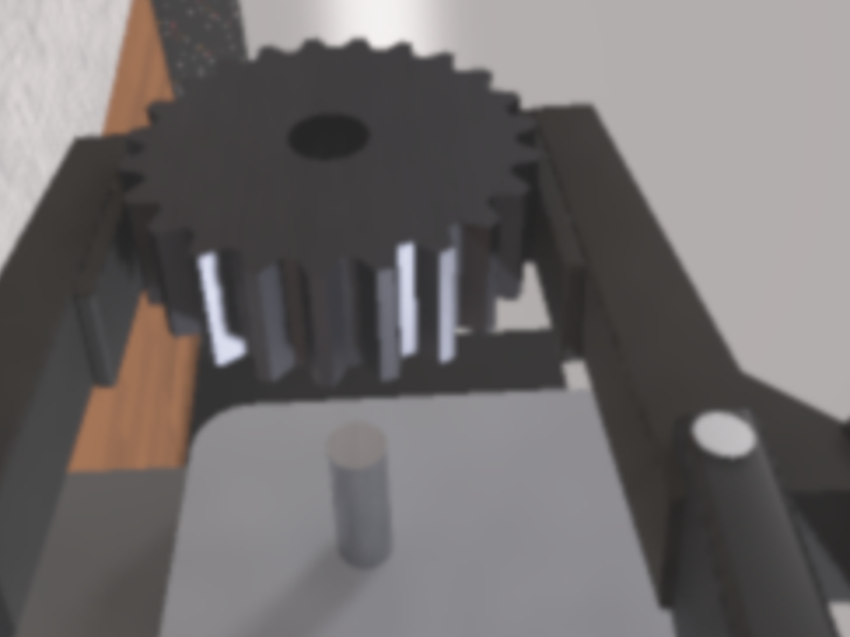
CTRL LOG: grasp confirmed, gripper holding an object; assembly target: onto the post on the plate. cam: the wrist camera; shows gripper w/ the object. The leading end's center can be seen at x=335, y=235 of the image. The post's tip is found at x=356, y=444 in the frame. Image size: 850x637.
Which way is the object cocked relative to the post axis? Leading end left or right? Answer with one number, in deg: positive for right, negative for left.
-1

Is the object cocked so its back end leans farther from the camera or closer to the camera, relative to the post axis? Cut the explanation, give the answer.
closer

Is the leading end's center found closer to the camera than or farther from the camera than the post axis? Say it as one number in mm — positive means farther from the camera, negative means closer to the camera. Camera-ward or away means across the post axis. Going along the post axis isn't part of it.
-3.3

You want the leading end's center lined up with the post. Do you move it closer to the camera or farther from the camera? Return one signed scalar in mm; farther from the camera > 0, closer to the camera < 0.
3.3
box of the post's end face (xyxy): [327, 422, 386, 468]
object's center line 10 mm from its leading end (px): x=331, y=175
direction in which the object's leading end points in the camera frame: [0.06, 0.85, 0.53]
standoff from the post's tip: 42.7 mm
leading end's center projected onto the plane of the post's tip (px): x=355, y=461
